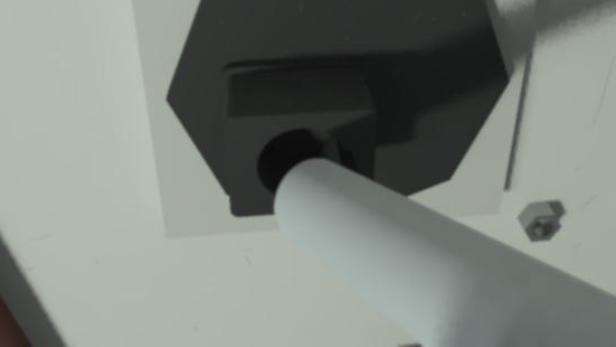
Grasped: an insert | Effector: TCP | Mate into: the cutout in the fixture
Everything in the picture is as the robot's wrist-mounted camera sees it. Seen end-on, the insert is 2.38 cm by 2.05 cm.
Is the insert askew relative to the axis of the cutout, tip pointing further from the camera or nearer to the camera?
Further
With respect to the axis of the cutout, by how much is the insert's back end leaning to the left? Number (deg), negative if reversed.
-26
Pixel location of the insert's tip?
(313, 201)
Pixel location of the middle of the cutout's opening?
(301, 165)
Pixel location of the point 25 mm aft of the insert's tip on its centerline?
(371, 237)
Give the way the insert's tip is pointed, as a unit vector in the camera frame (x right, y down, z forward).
[-0.49, -0.03, 0.87]
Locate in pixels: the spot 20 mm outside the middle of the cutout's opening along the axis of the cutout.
(308, 221)
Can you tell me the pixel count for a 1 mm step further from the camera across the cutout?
3.1
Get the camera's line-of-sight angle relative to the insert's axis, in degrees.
34 degrees
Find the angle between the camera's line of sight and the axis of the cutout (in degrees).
39 degrees
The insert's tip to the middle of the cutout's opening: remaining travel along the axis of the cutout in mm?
12.9 mm
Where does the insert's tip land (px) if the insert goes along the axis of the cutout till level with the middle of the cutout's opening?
(308, 166)
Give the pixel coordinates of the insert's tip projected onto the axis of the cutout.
(305, 199)
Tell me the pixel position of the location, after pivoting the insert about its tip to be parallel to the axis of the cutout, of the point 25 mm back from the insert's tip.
(324, 286)
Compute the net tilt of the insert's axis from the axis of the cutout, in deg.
32 degrees
